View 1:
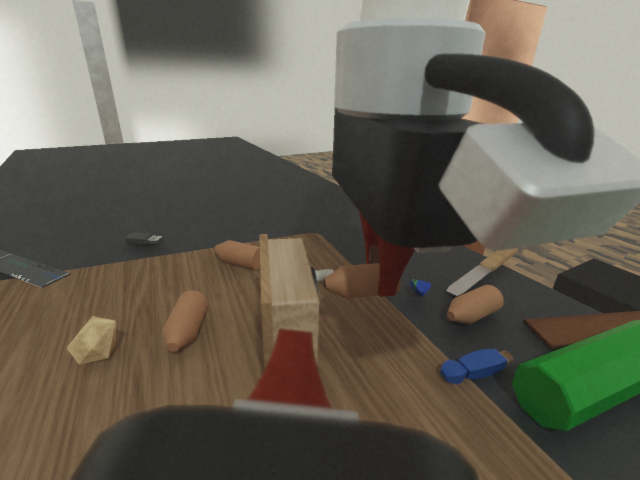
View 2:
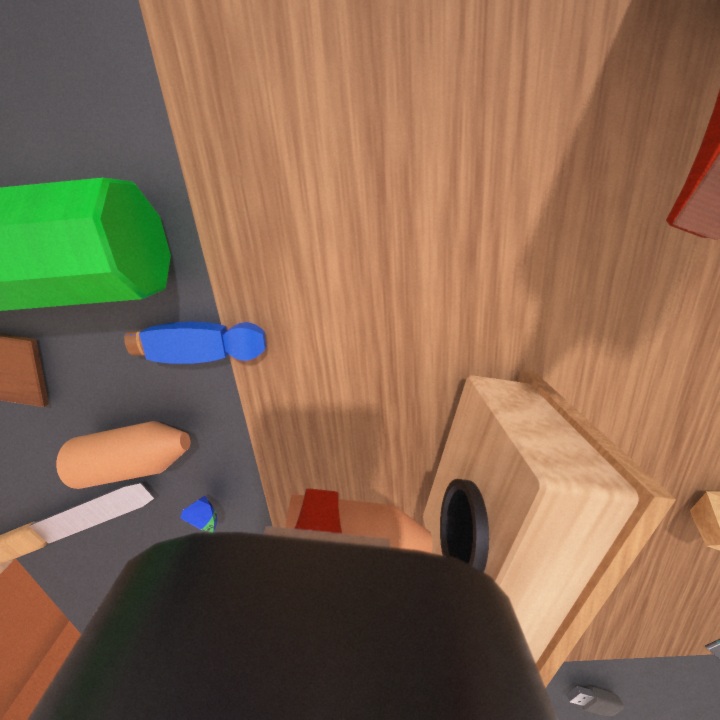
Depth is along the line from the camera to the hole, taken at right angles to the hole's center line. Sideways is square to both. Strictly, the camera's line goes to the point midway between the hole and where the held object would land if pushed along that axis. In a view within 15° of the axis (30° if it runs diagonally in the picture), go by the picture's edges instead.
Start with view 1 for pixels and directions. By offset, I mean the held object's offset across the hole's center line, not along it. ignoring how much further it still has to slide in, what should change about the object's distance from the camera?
make it closer
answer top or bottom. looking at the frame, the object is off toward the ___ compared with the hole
top
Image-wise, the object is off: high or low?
High
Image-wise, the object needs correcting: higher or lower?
Lower
